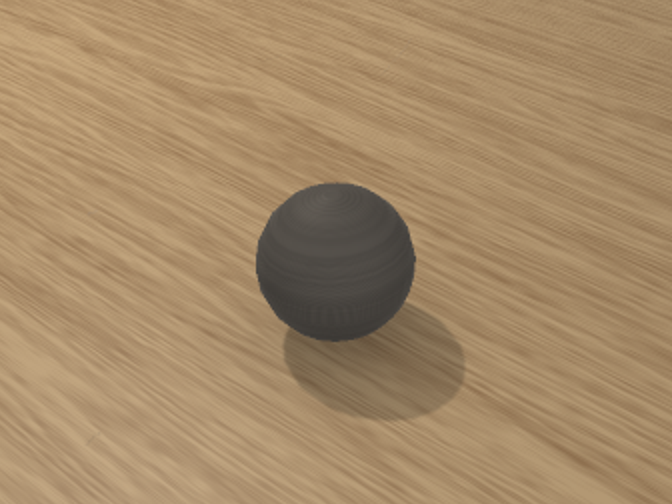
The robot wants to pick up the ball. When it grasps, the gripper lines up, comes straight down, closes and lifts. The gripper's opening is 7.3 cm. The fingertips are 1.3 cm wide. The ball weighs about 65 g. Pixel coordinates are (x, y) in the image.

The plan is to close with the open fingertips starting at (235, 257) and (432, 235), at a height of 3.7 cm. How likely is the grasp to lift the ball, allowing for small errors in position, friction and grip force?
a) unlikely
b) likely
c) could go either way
c
